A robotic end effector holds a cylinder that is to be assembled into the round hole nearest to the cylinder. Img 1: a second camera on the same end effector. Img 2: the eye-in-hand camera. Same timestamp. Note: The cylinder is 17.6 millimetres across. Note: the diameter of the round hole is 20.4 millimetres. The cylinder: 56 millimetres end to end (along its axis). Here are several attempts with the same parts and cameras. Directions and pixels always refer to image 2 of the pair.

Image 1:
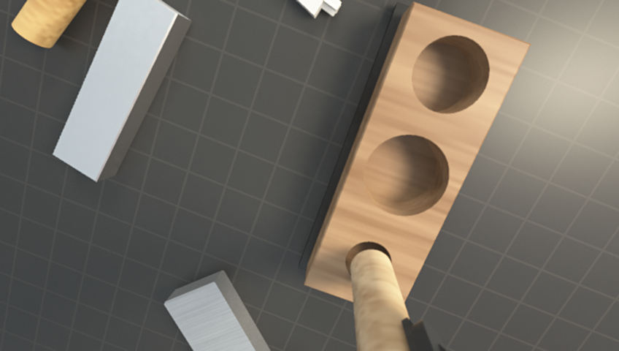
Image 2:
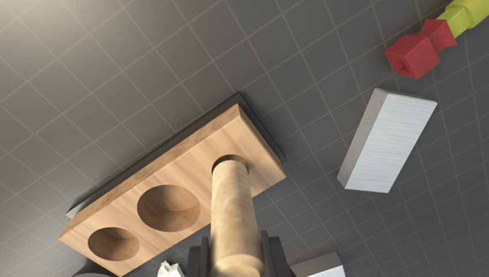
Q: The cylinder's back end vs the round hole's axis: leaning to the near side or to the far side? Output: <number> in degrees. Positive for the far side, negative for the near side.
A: 0

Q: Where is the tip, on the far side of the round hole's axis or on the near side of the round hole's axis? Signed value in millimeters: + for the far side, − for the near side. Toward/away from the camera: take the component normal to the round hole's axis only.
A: -0.6

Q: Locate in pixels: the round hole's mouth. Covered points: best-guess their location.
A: (230, 170)

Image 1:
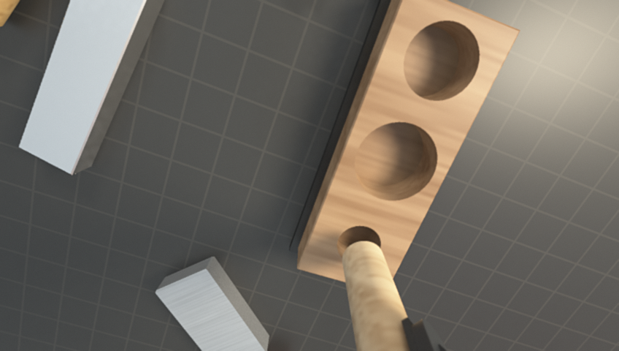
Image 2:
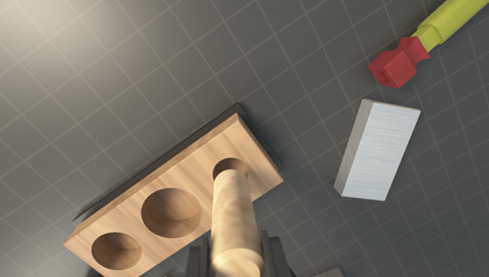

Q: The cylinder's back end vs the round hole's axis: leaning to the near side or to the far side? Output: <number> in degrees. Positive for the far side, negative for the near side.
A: 0

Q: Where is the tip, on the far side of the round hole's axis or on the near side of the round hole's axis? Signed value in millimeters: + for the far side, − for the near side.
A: 0.3

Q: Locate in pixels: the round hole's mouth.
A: (230, 174)
